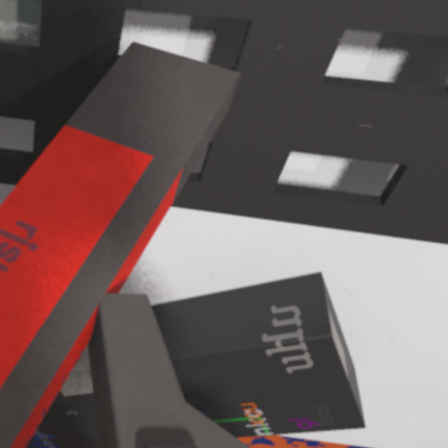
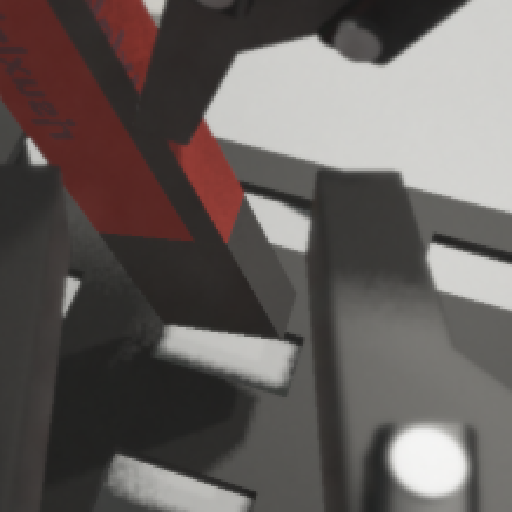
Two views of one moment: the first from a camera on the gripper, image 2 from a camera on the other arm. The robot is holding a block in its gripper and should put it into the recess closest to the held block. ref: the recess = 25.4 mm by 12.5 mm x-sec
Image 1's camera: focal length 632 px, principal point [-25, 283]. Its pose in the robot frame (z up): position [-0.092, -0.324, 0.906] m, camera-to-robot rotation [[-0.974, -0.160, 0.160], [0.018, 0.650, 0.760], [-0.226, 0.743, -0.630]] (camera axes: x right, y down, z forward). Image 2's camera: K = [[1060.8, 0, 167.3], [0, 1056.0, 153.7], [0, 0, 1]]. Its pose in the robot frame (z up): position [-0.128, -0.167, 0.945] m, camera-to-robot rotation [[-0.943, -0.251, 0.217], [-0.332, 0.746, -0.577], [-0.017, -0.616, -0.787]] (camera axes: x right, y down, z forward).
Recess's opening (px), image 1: [181, 42]
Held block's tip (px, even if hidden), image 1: [181, 75]
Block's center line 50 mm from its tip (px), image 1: [65, 240]
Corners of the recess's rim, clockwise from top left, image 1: [126, 8], [252, 19], [234, 75], [116, 63]
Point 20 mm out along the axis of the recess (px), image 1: [179, 94]
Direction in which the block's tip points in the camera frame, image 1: [0.53, -0.70, 0.48]
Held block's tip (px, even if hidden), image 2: [230, 311]
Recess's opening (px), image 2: [227, 346]
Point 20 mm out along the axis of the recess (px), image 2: [230, 289]
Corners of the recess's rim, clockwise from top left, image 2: [172, 298], [304, 337], [286, 398], [149, 355]
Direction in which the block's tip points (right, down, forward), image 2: [0.35, 0.61, 0.71]
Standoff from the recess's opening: 12.9 mm
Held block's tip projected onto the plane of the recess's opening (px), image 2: [228, 346]
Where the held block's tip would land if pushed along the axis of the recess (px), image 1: [182, 42]
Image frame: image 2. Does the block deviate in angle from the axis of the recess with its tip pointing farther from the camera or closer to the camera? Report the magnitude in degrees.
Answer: 0°
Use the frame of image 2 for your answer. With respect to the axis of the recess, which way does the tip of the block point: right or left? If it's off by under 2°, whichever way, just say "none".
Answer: Right
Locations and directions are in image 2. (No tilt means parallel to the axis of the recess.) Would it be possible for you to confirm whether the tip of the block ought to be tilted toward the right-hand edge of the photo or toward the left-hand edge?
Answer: It ought to be tilted toward the left-hand edge.
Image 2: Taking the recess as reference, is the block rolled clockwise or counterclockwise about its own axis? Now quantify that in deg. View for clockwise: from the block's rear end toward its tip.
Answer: 0°
